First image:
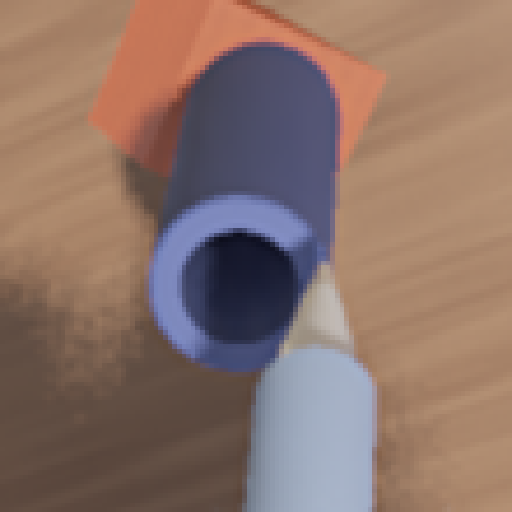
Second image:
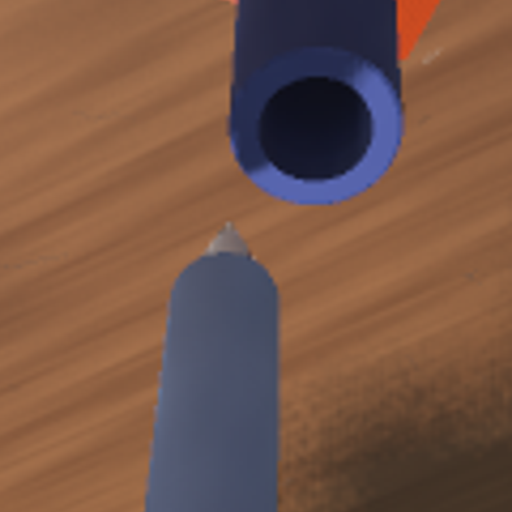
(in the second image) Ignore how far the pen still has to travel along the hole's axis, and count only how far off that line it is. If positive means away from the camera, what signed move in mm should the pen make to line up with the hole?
-5.7 mm
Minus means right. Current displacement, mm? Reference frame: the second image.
7.9 mm
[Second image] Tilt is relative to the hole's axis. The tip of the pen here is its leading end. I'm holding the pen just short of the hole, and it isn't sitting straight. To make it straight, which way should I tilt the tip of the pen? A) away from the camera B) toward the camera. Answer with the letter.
B
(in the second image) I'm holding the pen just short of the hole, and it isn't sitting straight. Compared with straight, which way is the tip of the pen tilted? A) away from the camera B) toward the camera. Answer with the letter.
A
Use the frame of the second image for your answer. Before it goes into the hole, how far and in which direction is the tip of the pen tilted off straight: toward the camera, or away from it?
9° away from the camera
